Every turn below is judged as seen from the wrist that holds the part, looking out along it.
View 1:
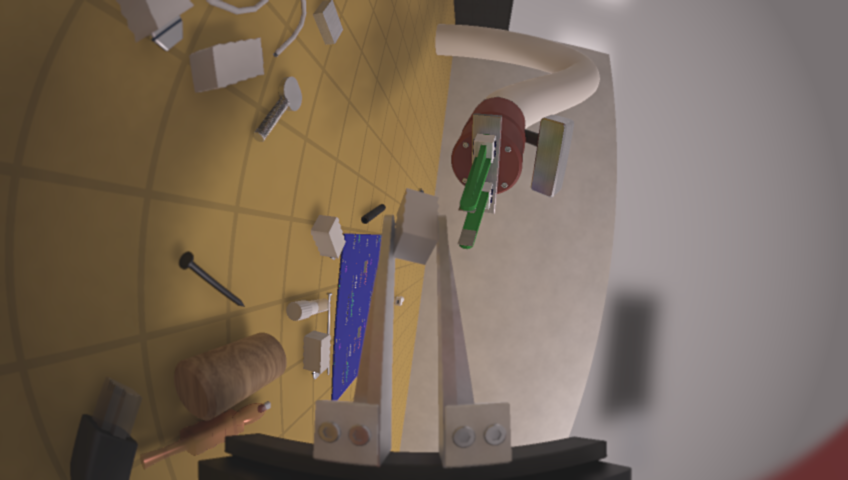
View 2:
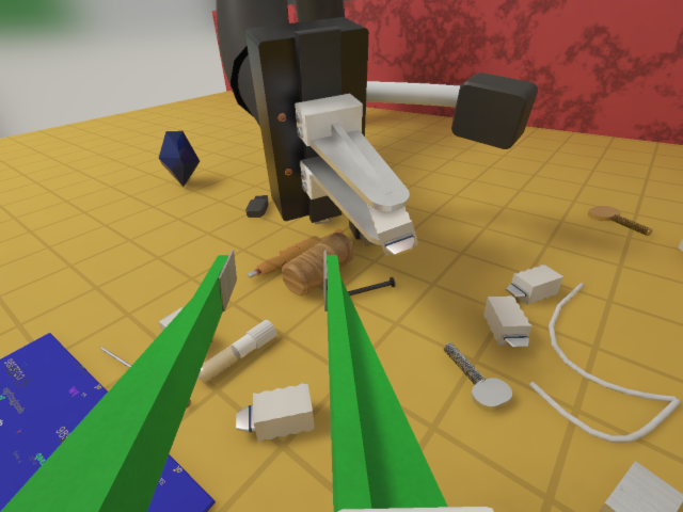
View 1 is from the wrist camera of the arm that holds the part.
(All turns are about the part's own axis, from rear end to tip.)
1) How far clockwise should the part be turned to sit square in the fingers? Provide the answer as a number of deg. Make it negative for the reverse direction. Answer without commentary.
-19

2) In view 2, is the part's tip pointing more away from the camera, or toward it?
Toward
